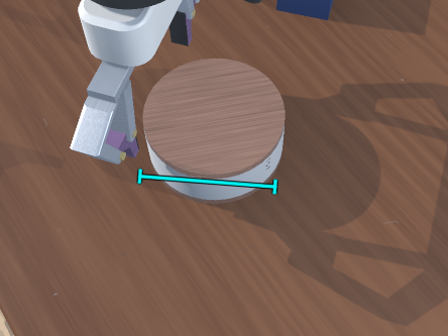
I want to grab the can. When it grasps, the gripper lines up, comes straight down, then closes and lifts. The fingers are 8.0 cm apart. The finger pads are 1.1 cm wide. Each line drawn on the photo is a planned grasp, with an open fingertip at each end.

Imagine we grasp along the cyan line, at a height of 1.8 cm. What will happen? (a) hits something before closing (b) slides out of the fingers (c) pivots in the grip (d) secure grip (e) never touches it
b
